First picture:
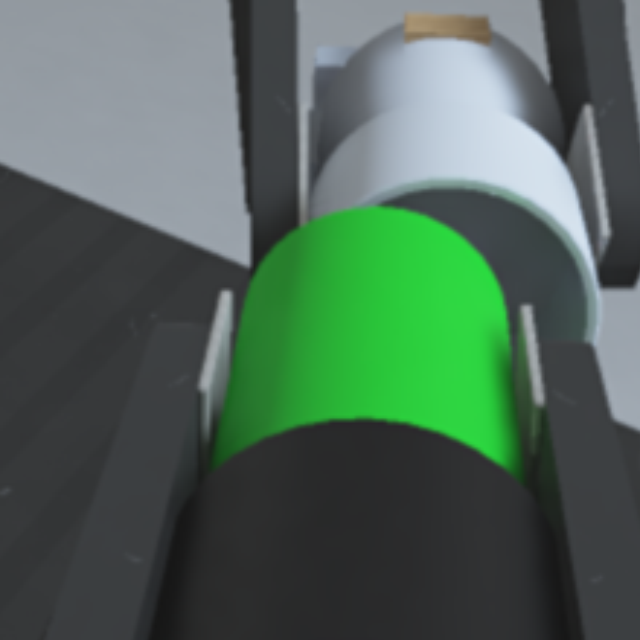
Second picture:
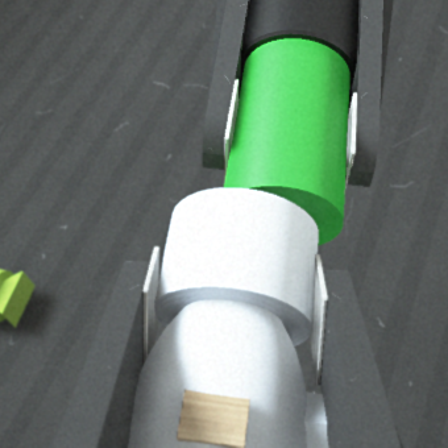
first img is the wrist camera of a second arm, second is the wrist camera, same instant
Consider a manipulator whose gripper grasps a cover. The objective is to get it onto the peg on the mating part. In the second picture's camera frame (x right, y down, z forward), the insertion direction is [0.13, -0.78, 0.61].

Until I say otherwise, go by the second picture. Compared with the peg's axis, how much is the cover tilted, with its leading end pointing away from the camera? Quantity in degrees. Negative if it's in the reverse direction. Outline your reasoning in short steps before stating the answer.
If it were straight, the cover would be seen about 61° from end-on
It's seen about 61° from end-on
Its back end leans 61 - 61 = 0°
So: 0
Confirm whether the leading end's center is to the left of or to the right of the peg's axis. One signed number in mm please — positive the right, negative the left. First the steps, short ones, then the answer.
Leading end at (245, 227), peg at (281, 219)
Gap along the axis ≈ 2.7 mm
Pushed straight on, it lands at (246, 214)
Its miss has a component of 34.6 px to the left
Scale that way ≈ 5.16 px/mm
Offset = 34.6 / 5.16 = 6.7 mm
So: -6.7
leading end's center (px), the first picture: (447, 316)
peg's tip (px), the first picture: (374, 327)
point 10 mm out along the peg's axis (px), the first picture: (376, 277)
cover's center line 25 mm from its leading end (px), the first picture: (442, 203)
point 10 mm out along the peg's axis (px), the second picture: (276, 266)
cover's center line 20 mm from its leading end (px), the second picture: (231, 327)
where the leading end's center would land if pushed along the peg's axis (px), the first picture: (448, 330)
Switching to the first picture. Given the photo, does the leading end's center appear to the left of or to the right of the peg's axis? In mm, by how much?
6.7 mm right
